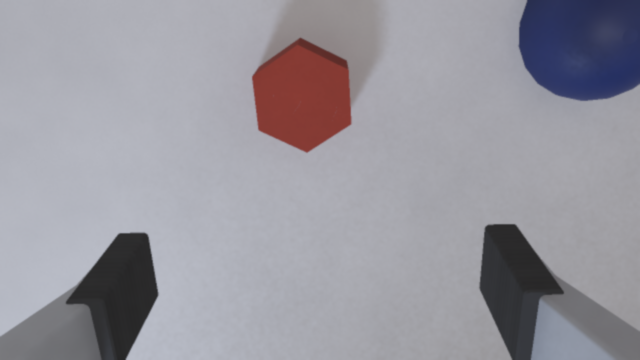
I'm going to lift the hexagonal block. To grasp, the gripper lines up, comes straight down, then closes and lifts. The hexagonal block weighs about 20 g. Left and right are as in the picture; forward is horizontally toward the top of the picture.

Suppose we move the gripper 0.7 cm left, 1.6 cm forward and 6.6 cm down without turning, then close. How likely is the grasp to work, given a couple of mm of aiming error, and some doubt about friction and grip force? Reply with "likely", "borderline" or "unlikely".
borderline

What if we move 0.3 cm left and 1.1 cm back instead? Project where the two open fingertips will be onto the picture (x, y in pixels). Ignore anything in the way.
(150, 295) and (469, 289)

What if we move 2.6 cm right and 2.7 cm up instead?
(221, 318) and (609, 311)
